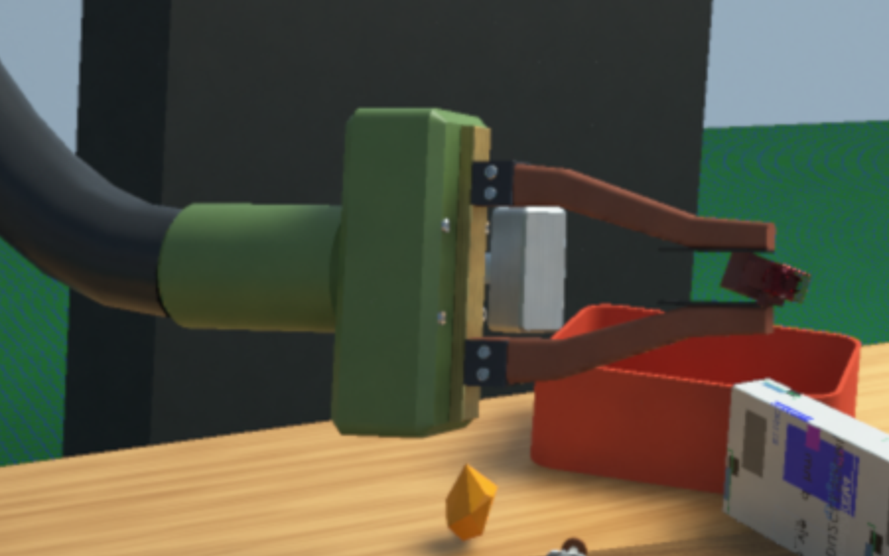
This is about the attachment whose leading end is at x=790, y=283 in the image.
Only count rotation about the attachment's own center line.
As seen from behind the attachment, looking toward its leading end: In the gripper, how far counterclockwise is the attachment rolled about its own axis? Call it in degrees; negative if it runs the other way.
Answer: 19
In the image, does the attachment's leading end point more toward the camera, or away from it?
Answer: Toward
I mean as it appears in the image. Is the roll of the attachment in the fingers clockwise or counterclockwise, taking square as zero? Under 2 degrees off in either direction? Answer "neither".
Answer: Clockwise
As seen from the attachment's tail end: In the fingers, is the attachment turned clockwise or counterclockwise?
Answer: Counterclockwise
